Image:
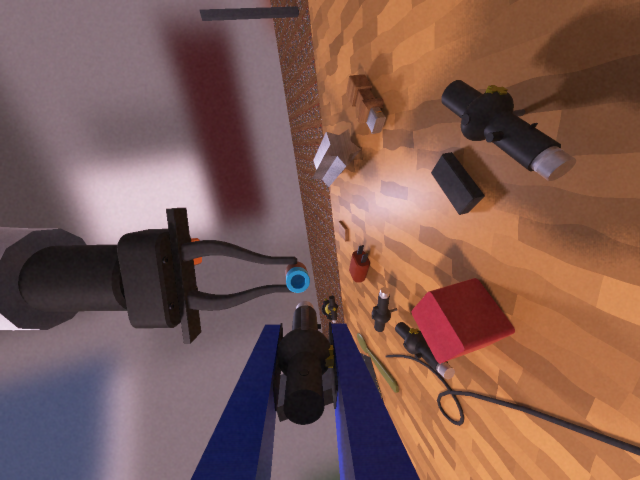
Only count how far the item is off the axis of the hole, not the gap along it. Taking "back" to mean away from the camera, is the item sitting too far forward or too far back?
too far forward
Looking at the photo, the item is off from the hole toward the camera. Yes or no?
Yes
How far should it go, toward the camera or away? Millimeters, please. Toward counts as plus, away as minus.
-2.3 mm
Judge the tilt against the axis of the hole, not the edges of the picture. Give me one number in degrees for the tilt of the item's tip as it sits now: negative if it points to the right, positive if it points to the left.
-6°
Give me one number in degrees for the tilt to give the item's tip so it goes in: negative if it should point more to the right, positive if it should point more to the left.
+6°
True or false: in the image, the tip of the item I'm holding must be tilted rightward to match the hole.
False
